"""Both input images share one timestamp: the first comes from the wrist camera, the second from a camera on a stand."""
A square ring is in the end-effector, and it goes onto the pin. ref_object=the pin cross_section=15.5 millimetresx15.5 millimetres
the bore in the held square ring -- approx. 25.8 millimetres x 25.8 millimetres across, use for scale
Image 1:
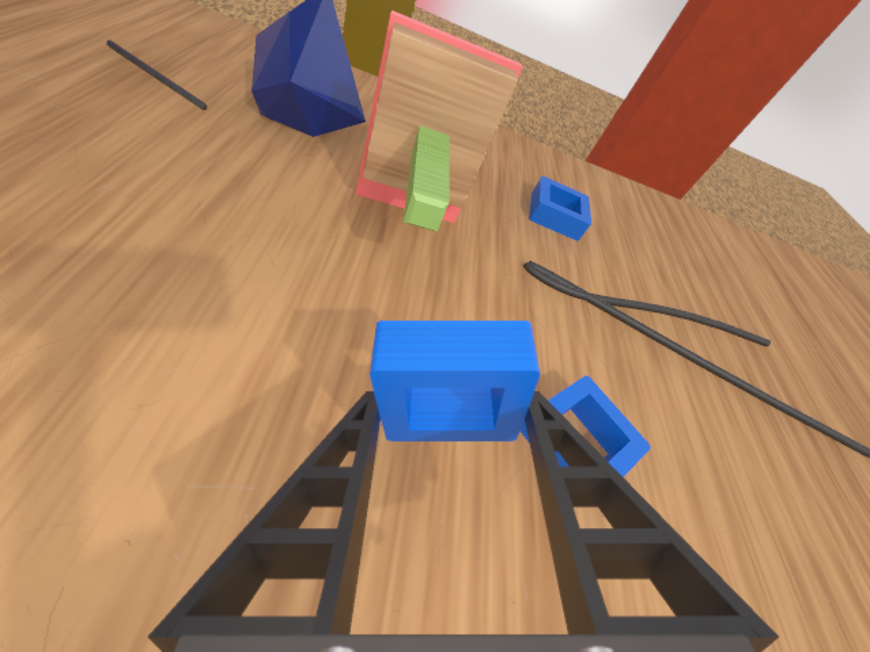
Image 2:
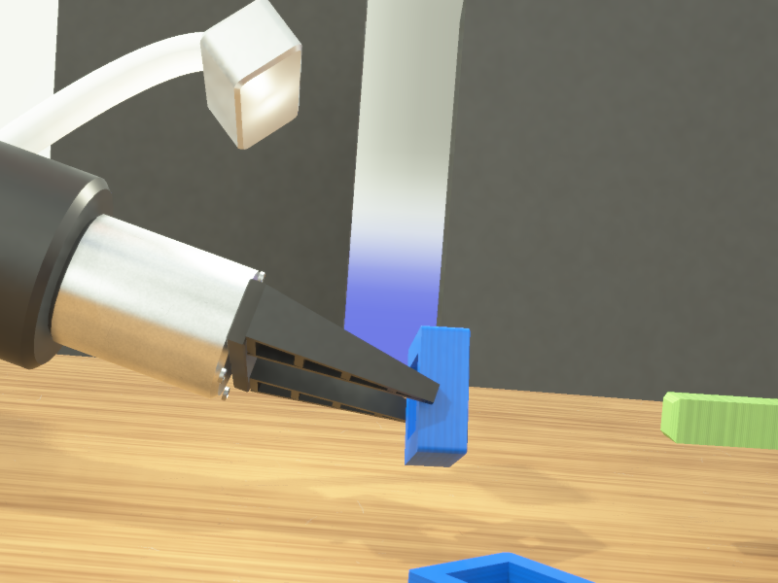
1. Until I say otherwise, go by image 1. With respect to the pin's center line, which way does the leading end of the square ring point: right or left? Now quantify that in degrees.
left, 1 deg
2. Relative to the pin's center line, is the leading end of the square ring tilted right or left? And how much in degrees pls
left, 1 deg
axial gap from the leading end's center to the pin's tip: 0.0744 m
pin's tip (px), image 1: [425, 215]
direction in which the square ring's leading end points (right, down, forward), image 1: [0.00, -0.78, 0.62]
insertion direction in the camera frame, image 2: [1.00, 0.07, 0.06]
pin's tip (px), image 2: [666, 416]
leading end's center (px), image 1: [451, 363]
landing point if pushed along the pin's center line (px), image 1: [451, 217]
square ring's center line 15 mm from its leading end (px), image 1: [452, 407]
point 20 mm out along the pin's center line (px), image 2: [610, 413]
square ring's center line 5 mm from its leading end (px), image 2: [444, 399]
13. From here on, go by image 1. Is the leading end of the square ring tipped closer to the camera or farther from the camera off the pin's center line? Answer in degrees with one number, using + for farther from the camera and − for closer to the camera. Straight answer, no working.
-1
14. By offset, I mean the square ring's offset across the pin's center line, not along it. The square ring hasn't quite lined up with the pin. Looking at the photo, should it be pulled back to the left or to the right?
It should be pulled back to the left.
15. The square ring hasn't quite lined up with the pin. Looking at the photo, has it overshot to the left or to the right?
It has overshot to the right.
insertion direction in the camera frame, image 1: [0.01, -0.77, 0.63]
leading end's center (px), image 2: [459, 400]
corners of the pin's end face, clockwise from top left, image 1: [415, 200], [442, 208], [434, 230], [408, 222]
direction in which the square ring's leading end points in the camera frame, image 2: [1.00, 0.06, 0.08]
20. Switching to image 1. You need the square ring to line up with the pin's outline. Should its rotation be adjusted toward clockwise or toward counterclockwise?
It should be adjusted toward clockwise.
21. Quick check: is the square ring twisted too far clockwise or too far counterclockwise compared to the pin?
counterclockwise
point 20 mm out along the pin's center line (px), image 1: [423, 246]
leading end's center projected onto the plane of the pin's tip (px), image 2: [675, 414]
